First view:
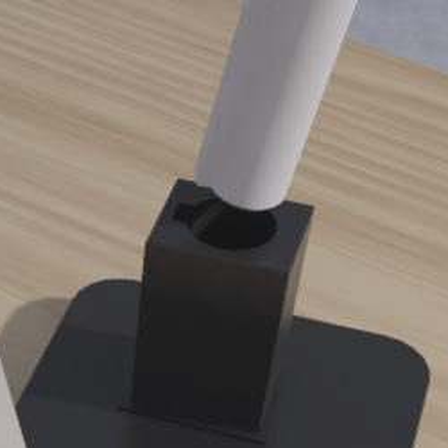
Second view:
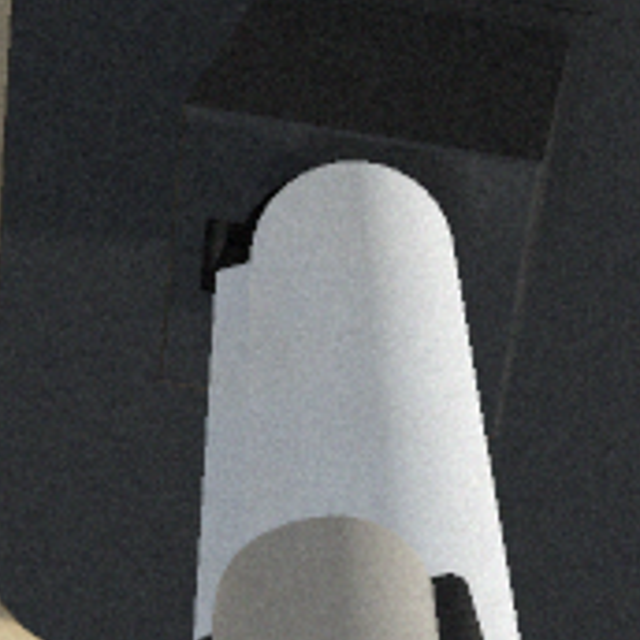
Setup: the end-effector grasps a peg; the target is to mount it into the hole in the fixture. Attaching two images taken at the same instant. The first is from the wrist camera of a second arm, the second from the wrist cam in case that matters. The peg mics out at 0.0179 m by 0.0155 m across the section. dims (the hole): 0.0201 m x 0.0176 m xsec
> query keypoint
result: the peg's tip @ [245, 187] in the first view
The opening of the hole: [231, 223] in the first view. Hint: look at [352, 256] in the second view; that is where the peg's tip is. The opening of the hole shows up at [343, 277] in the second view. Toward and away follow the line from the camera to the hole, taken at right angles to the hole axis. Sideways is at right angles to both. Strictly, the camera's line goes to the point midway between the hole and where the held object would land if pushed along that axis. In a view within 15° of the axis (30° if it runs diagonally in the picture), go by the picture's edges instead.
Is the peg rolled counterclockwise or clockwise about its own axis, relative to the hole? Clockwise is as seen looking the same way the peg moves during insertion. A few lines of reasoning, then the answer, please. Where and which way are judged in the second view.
Across its tip, its midline runs from [252, 283] to [453, 228]
Matched to the hole, that would run from [248, 244] to [455, 267]
So it's rolled about 23° counterclockwise
Answer: Counterclockwise

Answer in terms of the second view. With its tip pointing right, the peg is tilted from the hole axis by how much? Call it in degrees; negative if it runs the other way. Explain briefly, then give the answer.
Tip at [352, 256]
30 mm back along its center line: [363, 412]
If it were straight, that would be at [293, 402]
The difference has a component of 68.6 px right
At about 15.11 px/mm, that's 68.6 / 15.11 = 4.5 mm
Its rear end leans asin(4.5 / 30) = 9° that way, so its tip points left
Answer: -9

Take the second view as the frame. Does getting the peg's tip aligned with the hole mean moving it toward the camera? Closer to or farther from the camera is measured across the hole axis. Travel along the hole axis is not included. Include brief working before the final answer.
The second view: tip at [352, 256], hole at [343, 277]
The first view: tip at [245, 187], hole at [231, 223]
Let g be the gap along the axis, d the offset away from the second view's camera, and s the offset to the right in the second view
s ≈ 0.0 mm
In the second view it looks -1.8 mm out along the axis: 0.35 g + 0.94 d = -1.8
In the first view it looks 6.6 mm out along the axis: 0.83 g - 0.51 d - 0.22 s = 6.6
Solving: g = 5.5 mm, d = -4.0 mm
Answer: No
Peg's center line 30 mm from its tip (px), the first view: [295, 40]
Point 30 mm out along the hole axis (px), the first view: [254, 73]
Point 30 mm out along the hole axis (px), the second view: [285, 421]
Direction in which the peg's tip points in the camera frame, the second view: [-0.03, -0.51, 0.86]
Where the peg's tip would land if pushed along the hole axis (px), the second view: [361, 233]
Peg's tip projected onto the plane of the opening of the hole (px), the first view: [241, 213]

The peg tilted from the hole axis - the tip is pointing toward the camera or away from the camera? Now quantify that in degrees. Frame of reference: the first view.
Away, 2 deg

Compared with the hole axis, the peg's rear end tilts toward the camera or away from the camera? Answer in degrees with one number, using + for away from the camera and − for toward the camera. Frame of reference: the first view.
-2

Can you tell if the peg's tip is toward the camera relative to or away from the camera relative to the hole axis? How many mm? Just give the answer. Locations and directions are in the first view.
Away, 3.6 mm

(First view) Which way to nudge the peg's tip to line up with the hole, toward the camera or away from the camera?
Toward
